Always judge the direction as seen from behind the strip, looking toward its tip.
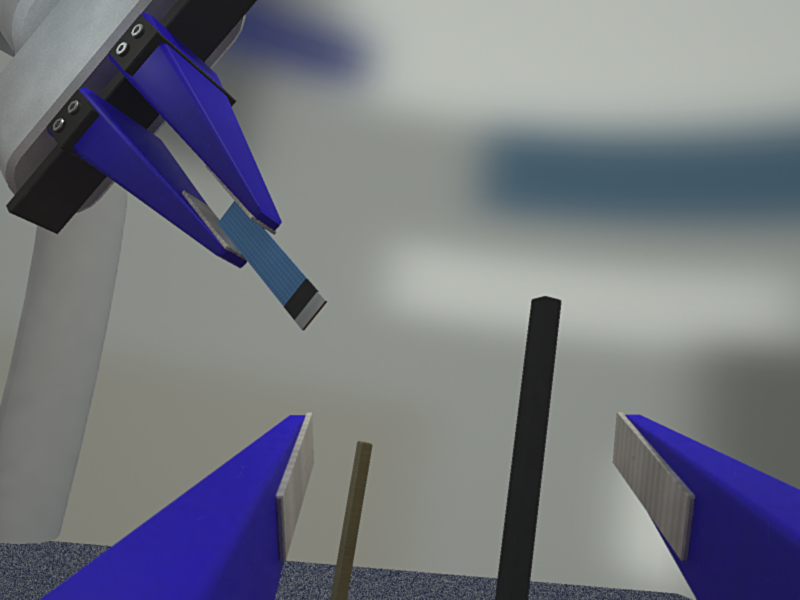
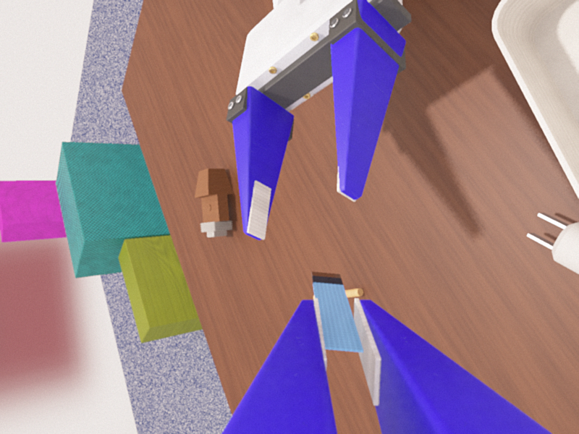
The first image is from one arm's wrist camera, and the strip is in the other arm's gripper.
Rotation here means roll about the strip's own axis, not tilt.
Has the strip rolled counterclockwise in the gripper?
no
